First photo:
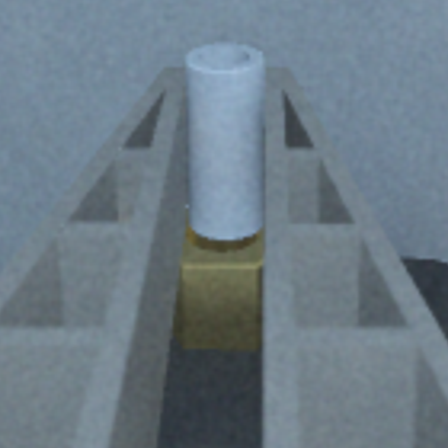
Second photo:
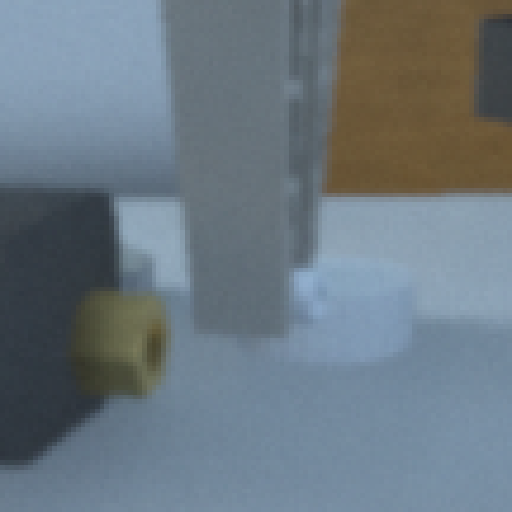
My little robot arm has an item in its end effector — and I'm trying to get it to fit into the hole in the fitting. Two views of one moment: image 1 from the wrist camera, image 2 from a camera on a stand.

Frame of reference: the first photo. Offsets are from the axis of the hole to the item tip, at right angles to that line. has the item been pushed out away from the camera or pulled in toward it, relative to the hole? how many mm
pulled in toward the camera, 11 mm
